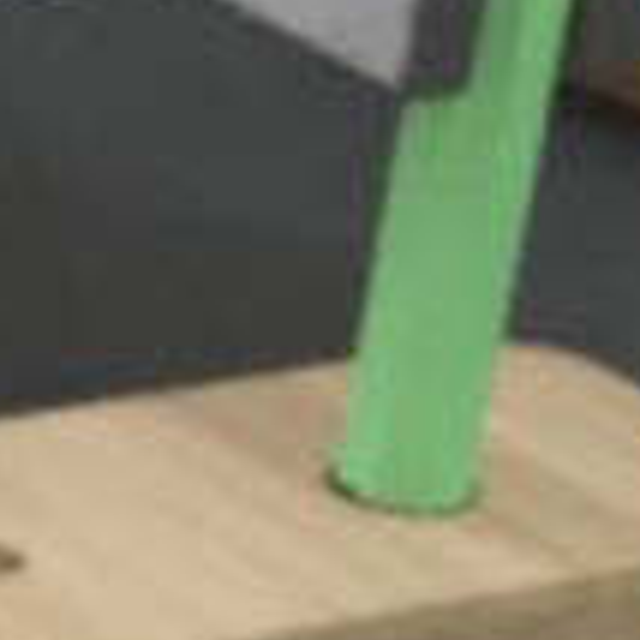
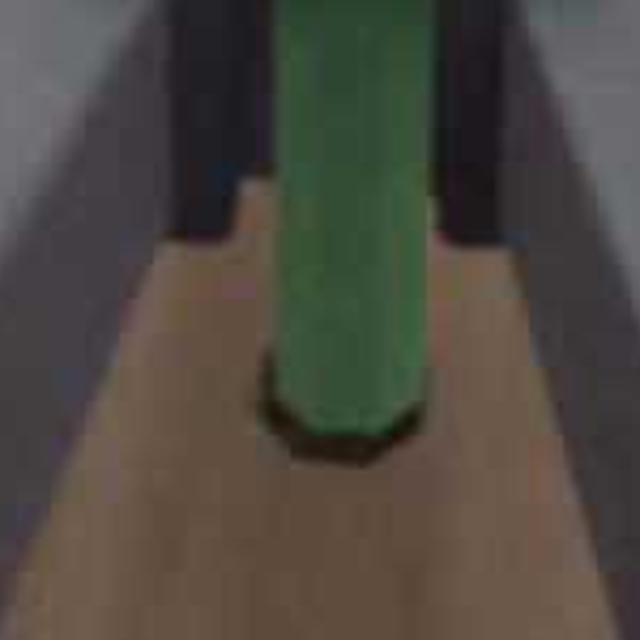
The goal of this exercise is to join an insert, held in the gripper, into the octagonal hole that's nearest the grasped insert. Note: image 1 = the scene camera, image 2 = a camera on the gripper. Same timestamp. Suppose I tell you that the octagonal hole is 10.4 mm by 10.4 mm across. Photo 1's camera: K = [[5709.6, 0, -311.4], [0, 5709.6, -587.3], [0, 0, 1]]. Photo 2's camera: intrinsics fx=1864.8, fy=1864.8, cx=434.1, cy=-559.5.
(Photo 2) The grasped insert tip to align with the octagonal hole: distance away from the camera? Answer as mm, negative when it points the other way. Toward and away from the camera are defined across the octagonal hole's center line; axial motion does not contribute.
-0.6

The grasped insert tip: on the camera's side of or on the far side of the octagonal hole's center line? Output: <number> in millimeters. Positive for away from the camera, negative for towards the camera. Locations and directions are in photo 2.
0.6

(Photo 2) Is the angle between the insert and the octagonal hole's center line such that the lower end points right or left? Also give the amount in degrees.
Right, 2.1°

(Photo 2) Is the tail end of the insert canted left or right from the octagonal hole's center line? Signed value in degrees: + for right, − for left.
-2.1

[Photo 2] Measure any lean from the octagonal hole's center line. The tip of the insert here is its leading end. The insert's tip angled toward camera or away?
toward

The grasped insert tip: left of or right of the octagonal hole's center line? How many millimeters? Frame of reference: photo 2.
Right, 0.5 mm

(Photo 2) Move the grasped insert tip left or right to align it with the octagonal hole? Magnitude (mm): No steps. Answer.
Left, 0.5 mm
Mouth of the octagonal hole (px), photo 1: (402, 484)
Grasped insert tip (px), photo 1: (402, 479)
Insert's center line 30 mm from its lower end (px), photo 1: (479, 89)
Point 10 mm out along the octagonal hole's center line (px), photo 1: (414, 351)
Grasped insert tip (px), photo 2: (350, 373)
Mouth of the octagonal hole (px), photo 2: (341, 387)
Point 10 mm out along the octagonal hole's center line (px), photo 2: (348, 274)
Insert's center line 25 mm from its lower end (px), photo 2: (354, 46)
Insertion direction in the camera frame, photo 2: [-0.06, 0.92, 0.39]
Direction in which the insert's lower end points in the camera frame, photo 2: [-0.02, 0.95, 0.30]
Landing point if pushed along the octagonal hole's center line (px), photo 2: (349, 380)
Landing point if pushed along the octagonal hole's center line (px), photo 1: (402, 488)

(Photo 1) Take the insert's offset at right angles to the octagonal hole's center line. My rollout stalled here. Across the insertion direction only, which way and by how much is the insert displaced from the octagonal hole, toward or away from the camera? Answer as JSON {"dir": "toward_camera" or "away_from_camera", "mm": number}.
{"dir": "toward_camera", "mm": 0.7}

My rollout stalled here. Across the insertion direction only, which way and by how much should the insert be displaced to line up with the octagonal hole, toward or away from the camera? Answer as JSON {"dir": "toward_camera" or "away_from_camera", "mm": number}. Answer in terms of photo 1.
{"dir": "away_from_camera", "mm": 0.7}
